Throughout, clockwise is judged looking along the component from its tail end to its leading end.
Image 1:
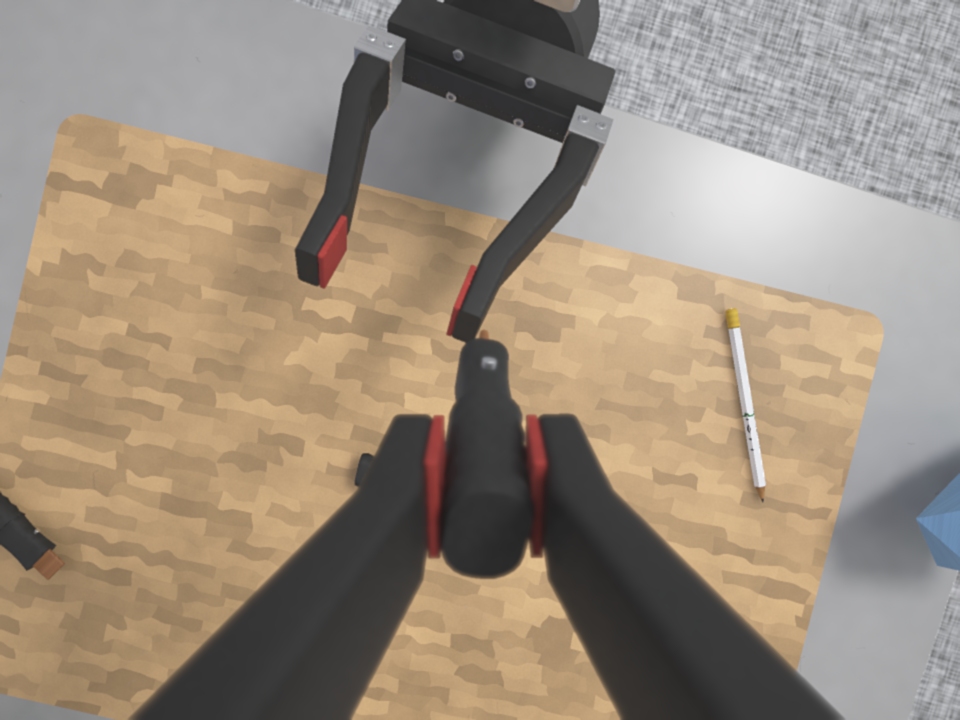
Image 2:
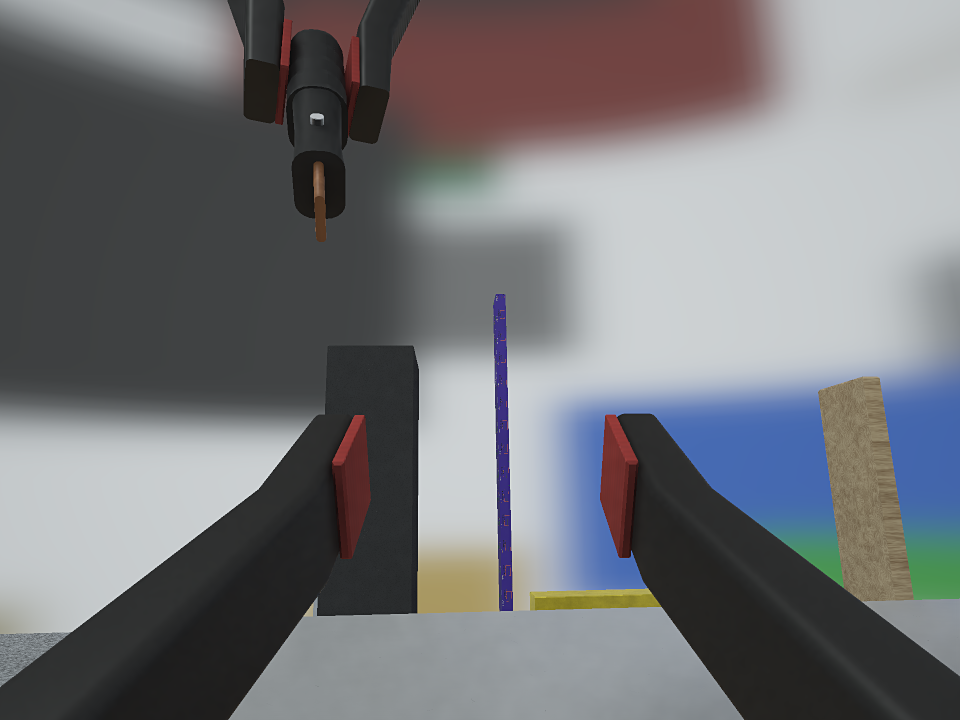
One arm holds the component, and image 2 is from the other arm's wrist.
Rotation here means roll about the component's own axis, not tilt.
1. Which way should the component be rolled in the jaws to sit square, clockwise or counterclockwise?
Counterclockwise
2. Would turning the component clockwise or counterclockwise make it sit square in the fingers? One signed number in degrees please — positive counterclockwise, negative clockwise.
9
